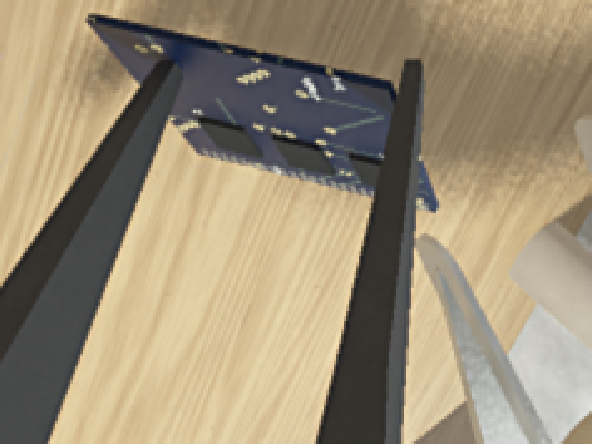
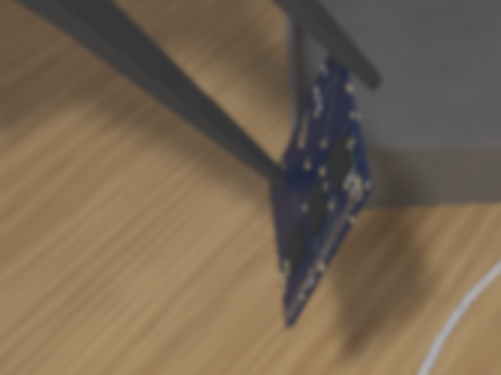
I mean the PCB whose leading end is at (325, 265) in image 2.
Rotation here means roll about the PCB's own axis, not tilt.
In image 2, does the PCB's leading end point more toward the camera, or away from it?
toward

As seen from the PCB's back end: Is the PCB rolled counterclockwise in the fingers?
no
